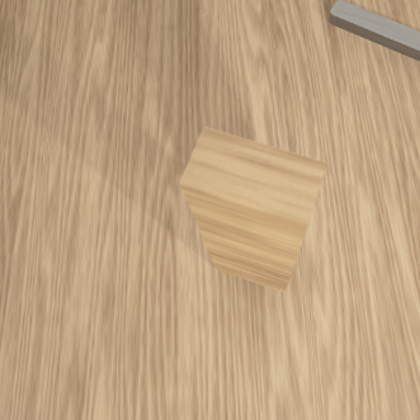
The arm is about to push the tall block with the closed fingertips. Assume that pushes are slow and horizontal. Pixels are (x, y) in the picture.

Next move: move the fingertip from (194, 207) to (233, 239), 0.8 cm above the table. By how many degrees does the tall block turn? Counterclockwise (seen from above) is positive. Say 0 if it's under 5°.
0
